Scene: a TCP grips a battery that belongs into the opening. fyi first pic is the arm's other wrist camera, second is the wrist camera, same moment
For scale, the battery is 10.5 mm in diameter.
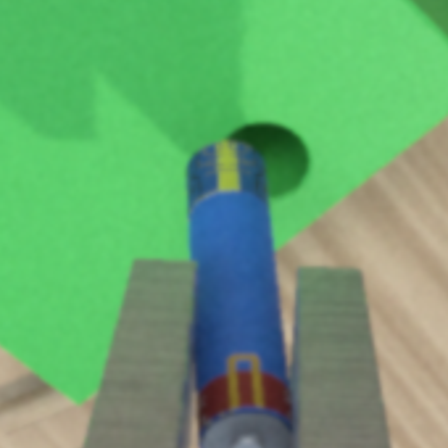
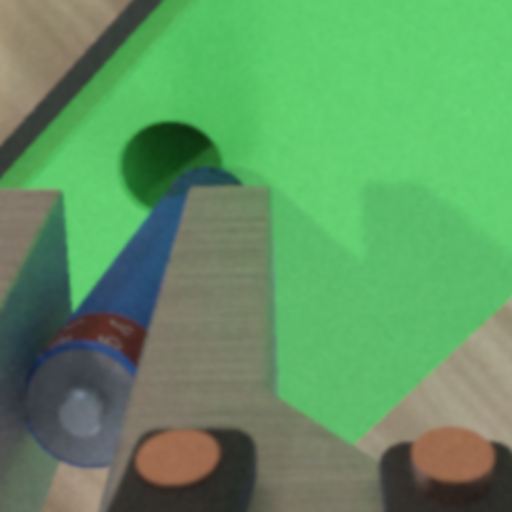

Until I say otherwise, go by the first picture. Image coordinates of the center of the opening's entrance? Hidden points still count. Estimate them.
(264, 162)
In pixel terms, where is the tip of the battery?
(225, 169)
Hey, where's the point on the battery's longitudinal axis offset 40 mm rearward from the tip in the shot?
(244, 412)
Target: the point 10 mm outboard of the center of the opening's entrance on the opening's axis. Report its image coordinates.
(262, 203)
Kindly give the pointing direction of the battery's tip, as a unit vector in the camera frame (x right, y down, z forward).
[-0.07, -0.61, 0.79]
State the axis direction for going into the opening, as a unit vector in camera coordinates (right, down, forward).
[0.02, -0.48, 0.88]
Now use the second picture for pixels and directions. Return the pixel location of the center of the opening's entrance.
(171, 169)
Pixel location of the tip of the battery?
(209, 209)
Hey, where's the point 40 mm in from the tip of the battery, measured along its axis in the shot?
(100, 382)
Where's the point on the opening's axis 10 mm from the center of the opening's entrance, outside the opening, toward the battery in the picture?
(158, 212)
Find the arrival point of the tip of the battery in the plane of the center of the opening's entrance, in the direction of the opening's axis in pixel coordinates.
(215, 186)
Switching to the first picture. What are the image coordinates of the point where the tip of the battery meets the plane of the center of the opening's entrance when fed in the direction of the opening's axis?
(227, 147)
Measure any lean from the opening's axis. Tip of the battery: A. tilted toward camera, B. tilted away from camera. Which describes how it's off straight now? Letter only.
A
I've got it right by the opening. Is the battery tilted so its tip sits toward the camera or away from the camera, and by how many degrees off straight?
Tip toward the camera, 9.1°
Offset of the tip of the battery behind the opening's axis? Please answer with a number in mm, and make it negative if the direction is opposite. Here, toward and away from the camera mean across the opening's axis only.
-2
